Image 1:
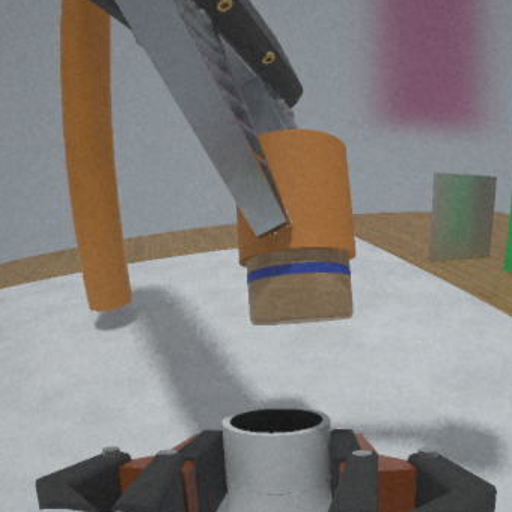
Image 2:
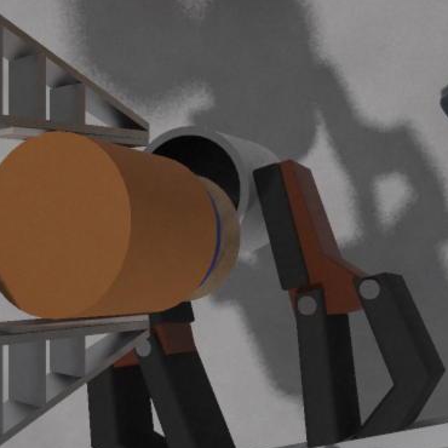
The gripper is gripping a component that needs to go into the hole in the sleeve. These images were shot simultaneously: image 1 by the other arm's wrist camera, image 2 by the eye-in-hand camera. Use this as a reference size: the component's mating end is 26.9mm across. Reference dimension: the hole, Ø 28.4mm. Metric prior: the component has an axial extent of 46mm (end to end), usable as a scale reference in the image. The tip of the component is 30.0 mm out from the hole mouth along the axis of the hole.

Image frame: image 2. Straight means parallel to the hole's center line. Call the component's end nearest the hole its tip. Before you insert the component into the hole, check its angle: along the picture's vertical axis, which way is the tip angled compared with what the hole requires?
Down
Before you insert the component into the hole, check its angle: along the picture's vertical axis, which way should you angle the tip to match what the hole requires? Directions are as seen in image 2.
Up
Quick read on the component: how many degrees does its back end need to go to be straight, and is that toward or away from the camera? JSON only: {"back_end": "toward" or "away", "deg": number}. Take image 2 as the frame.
{"back_end": "toward", "deg": 5}
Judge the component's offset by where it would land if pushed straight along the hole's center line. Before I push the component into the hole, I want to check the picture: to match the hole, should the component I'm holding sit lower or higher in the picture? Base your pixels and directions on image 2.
higher
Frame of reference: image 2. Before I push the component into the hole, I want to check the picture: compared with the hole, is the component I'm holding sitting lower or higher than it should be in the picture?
lower
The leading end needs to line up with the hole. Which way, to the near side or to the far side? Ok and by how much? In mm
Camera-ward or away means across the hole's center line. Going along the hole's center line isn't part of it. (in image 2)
Far side, 13.2 mm
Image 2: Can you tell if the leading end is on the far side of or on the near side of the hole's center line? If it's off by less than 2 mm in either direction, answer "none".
Near side
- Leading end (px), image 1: [302, 321]
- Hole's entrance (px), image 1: [276, 419]
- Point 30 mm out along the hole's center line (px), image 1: [273, 320]
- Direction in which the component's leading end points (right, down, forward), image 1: [0.07, 1.00, 0.02]
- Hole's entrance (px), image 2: [187, 191]
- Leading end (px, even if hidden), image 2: [185, 237]
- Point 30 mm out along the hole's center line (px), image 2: [132, 185]
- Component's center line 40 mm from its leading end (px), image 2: [74, 226]
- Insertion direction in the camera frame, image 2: [0.43, 0.00, 0.90]
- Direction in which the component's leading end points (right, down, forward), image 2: [0.50, 0.05, 0.87]
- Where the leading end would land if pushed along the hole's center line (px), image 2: [234, 236]
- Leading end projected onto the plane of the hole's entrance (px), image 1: [304, 433]
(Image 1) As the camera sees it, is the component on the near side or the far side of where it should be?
the near side
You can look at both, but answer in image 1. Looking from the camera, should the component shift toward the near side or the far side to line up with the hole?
Far side
